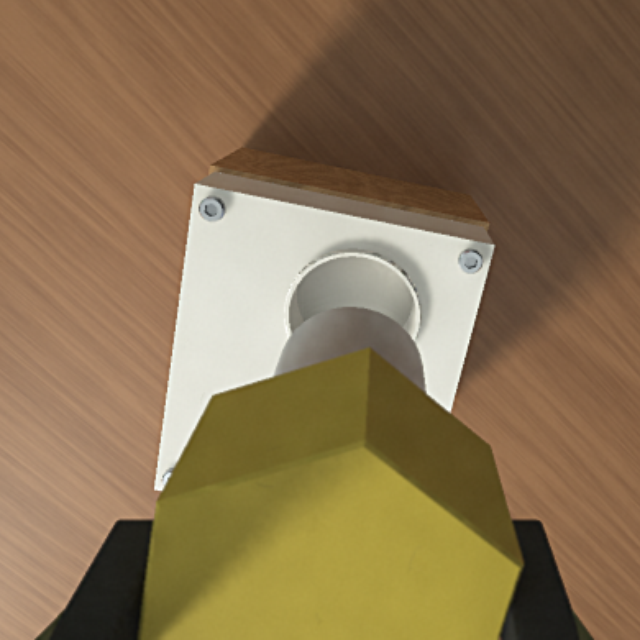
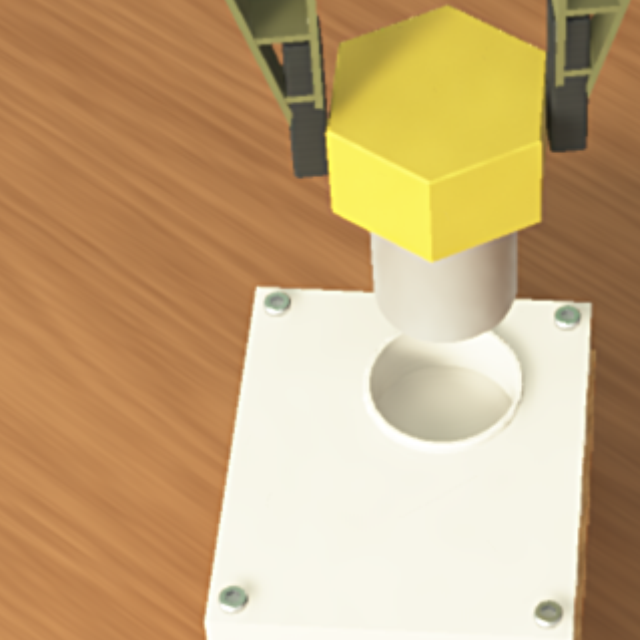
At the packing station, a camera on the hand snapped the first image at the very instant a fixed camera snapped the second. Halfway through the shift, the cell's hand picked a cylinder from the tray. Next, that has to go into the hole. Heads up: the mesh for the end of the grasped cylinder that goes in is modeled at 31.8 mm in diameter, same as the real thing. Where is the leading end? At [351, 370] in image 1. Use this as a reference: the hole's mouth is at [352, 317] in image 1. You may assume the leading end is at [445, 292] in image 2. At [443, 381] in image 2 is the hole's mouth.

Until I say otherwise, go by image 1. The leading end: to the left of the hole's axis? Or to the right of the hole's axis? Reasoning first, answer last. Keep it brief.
Leading end at [351, 370], hole at [352, 317]
Gap along the axis ≈ 32.5 mm
Pushed straight in, it lands at [357, 315]
Its miss has a component of 4.3 px to the right
Scale that way ≈ 3.7 px/mm
Offset = 4.3 / 3.7 = 1.2 mm
=> right

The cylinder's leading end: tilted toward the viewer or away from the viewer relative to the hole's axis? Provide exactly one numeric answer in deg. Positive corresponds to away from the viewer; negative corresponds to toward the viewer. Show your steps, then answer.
Leading end at [351, 370]
50 mm back along its center line: [334, 526]
If it were straight, that would be at [335, 526]
The difference has a component of 0.0 px toward the viewer
At about 5.77 px/mm, that's 0.0 / 5.77 = 0.0 mm
Its tail end leans asin(0.0 / 50) = 0° that way
=> 0
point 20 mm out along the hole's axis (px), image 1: [348, 348]
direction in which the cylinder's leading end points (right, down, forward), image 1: [-0.01, -0.27, 0.96]
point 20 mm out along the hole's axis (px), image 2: [441, 329]
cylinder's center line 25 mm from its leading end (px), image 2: [443, 220]
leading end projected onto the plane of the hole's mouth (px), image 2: [448, 379]
